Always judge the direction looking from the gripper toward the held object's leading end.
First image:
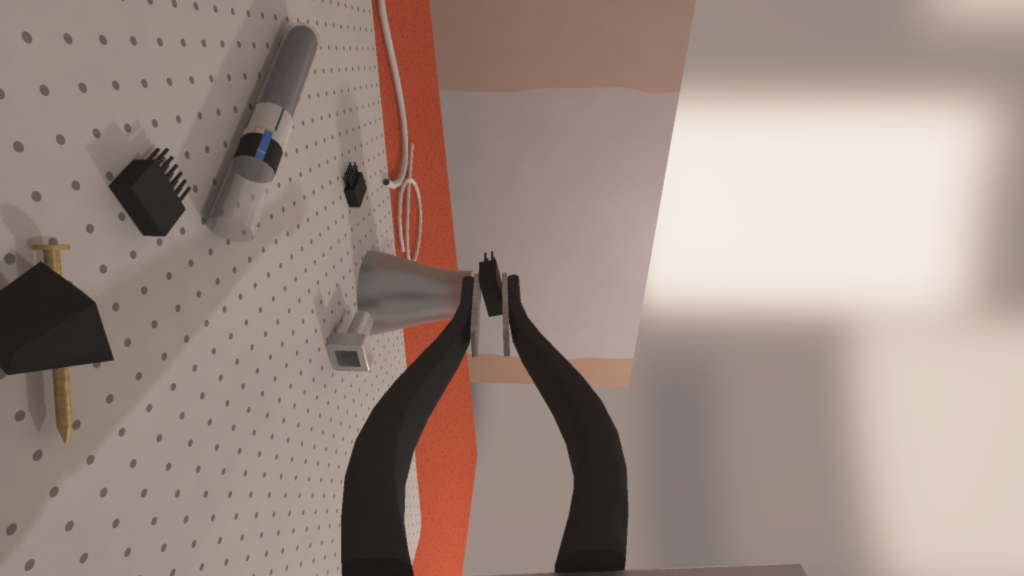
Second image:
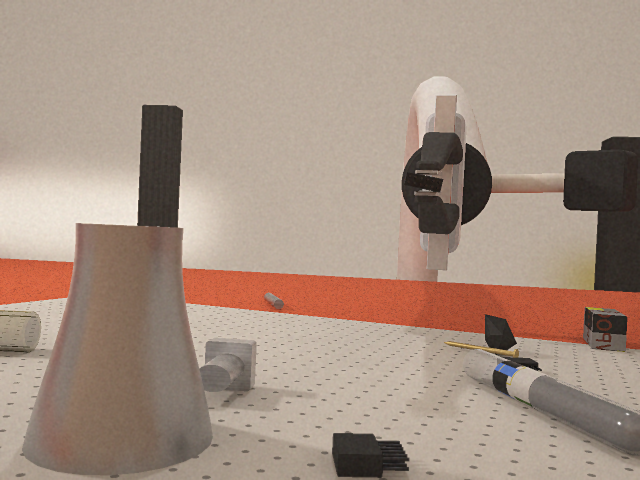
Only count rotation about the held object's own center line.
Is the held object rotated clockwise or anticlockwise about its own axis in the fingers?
Anticlockwise

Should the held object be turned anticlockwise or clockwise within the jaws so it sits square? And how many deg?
Clockwise, 10 degrees
